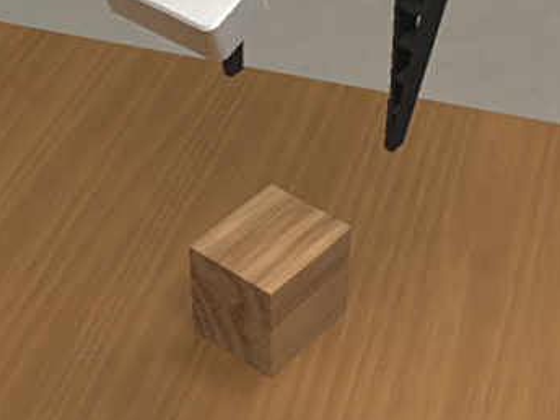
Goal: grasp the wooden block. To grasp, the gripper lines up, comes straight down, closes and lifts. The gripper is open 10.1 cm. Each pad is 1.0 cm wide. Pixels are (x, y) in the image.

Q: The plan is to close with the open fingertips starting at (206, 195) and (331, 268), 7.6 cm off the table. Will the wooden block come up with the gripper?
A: No
